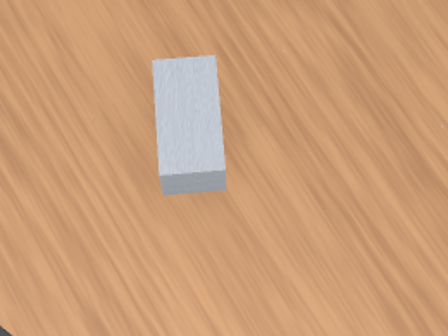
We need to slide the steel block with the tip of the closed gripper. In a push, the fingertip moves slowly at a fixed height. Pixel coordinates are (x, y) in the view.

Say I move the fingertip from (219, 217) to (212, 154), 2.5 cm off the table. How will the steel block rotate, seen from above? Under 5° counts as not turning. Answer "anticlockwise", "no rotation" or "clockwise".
anticlockwise
